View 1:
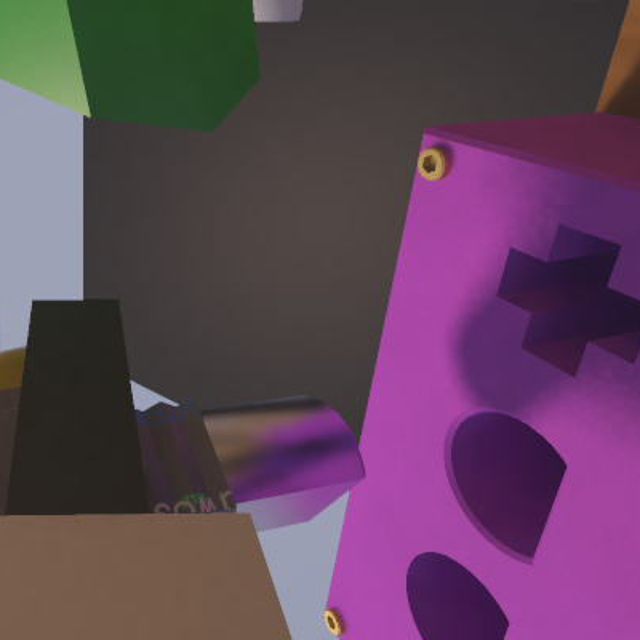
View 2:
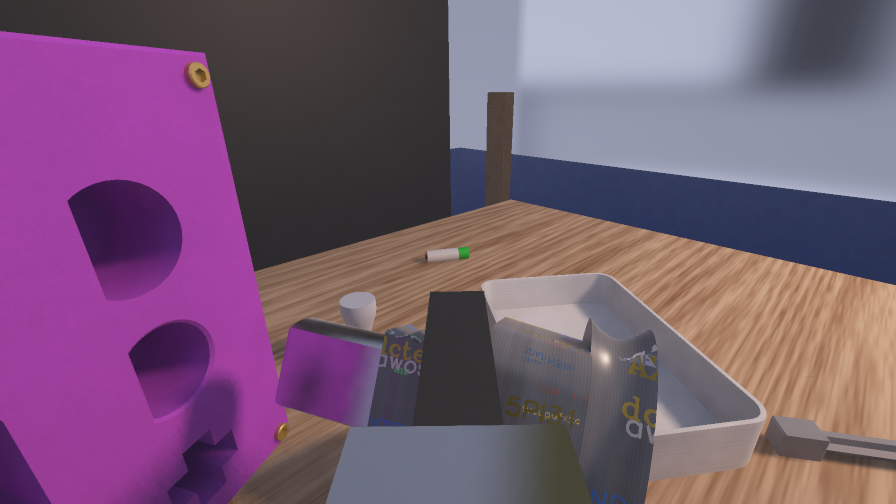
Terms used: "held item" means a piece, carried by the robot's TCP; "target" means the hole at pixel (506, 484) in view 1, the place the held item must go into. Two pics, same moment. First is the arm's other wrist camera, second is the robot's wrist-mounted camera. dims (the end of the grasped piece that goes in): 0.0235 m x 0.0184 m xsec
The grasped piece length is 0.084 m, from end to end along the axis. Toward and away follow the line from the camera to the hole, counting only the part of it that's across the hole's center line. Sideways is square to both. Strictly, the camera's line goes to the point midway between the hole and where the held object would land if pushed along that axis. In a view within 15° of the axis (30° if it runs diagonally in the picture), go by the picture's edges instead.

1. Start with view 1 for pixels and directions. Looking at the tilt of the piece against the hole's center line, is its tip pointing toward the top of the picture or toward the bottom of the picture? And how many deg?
down, 2°
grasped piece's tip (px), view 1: (320, 462)
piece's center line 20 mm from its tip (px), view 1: (219, 481)
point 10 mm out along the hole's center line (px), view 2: (202, 377)
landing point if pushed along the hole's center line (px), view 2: (214, 344)
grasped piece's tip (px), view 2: (297, 360)
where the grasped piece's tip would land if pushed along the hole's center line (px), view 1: (446, 431)
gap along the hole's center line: 28 mm
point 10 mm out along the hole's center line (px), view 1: (459, 497)
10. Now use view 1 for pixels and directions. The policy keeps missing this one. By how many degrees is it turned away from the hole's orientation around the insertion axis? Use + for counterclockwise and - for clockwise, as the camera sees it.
-27°
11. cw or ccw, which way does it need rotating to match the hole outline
ccw
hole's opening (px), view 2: (171, 370)
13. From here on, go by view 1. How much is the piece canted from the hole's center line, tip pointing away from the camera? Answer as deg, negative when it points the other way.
3
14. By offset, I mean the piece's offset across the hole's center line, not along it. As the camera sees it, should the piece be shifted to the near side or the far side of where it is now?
the near side
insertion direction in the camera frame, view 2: [-0.96, -0.10, 0.25]
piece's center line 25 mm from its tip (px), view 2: (383, 382)
